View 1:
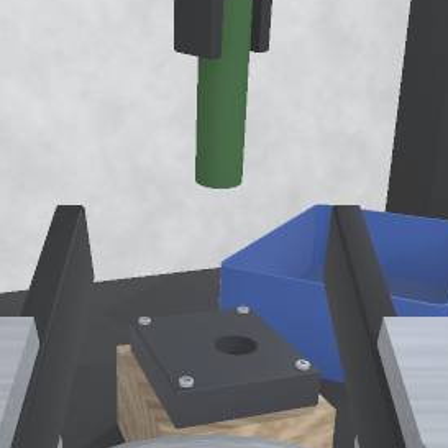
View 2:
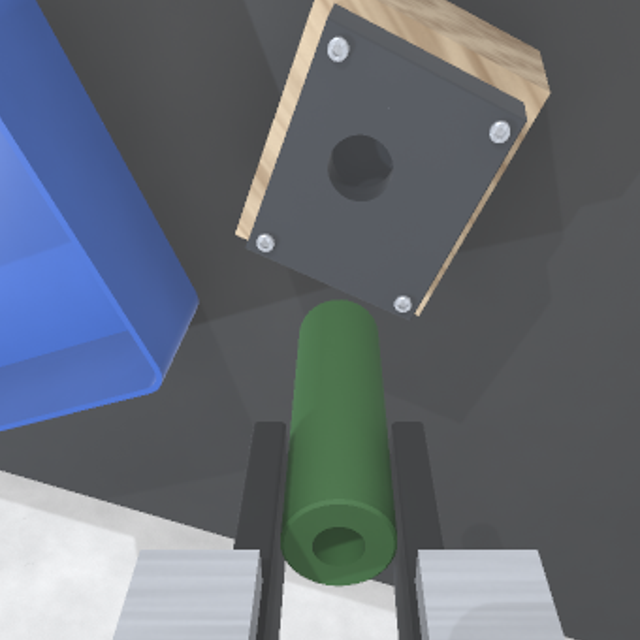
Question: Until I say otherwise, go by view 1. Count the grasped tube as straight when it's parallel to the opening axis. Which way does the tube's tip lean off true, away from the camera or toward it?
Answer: Away

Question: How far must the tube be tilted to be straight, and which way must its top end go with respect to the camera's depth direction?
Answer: 9 degrees, top end away from the camera

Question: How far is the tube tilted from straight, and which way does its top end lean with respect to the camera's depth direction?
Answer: 9 degrees, top end toward the camera

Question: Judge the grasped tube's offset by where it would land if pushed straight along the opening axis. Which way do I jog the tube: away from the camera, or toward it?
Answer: toward

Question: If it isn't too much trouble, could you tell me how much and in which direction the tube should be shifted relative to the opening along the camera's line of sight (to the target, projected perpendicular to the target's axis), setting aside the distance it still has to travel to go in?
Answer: 7.7 mm toward the camera

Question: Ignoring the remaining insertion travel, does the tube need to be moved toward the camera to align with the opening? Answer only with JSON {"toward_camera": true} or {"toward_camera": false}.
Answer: {"toward_camera": true}

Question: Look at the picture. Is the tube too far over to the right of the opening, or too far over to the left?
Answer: left
